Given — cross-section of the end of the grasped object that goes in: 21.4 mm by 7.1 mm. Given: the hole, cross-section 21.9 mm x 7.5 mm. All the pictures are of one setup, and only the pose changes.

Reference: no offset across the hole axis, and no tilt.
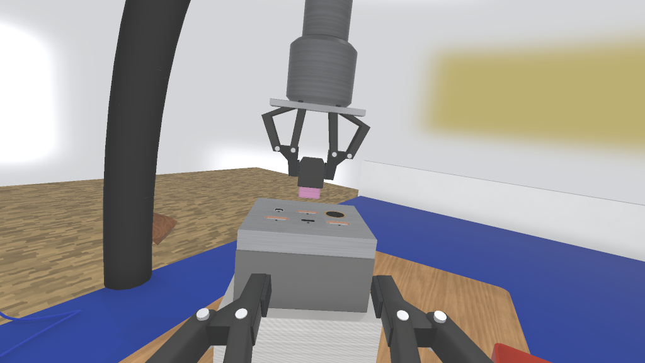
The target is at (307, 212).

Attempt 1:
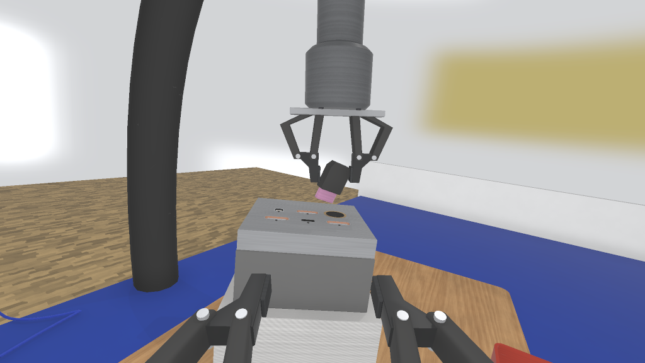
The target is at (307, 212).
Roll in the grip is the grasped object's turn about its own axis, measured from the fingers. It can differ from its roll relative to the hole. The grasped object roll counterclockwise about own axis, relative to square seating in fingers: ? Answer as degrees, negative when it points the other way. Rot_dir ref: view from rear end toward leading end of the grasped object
25.1

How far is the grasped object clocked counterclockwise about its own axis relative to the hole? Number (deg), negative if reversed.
25.2

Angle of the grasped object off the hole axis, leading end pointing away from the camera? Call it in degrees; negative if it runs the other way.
-1.1
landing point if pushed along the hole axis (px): (322, 213)

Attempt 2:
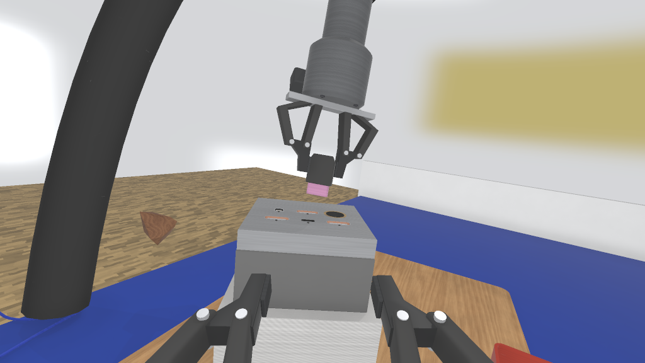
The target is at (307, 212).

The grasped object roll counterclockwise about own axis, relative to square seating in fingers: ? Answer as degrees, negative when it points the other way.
-28.0

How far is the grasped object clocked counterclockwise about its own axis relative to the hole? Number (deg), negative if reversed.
-15.0

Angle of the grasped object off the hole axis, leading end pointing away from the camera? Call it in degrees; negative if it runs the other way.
-8.4
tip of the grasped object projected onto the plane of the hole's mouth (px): (314, 214)

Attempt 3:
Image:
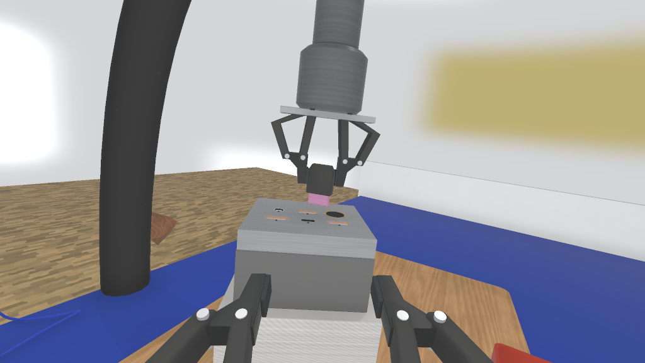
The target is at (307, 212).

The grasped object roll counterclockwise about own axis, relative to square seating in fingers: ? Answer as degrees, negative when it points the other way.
-22.7

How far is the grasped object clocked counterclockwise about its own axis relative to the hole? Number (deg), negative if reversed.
-19.8

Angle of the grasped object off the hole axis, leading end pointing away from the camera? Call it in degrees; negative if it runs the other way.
-0.9
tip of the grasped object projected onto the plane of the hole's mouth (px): (317, 213)
